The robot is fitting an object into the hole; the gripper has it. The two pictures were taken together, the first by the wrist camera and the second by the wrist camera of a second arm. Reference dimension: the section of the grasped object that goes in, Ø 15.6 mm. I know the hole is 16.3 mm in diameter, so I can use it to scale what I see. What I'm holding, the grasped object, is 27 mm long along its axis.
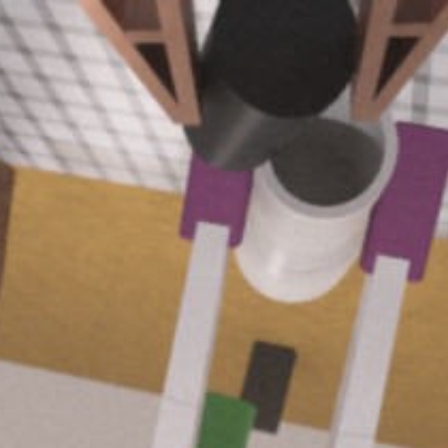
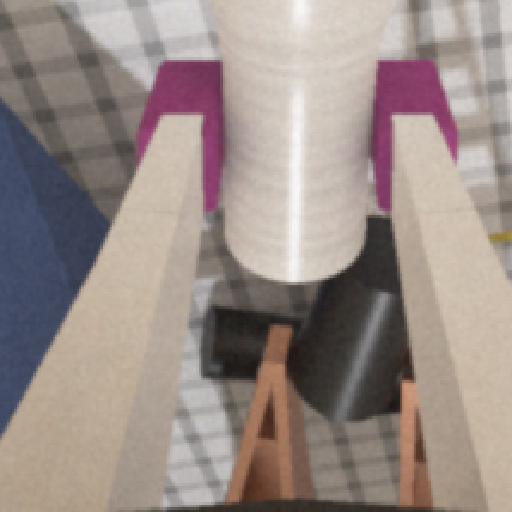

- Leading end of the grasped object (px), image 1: (234, 116)
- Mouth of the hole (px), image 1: (326, 146)
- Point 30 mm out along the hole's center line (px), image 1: (354, 68)
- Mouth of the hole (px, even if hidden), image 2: (294, 229)
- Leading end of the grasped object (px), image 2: (386, 253)
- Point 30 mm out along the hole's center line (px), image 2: (291, 376)
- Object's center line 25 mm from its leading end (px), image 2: (344, 366)
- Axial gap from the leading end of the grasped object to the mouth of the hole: 5 mm
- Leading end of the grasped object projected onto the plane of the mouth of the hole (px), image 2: (388, 229)
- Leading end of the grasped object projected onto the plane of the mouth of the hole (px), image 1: (234, 126)

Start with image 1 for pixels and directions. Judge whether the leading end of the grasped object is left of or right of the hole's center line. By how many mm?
Left, 13 mm

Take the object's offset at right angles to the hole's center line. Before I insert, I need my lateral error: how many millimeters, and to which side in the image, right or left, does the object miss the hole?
13 mm, left

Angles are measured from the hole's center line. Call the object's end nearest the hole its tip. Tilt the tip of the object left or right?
Right

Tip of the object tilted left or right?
Left

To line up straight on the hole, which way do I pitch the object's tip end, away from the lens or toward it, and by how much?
Away from the lens, 2°

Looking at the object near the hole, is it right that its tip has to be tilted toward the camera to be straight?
No

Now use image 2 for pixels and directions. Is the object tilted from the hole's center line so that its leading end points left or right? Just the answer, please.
Right
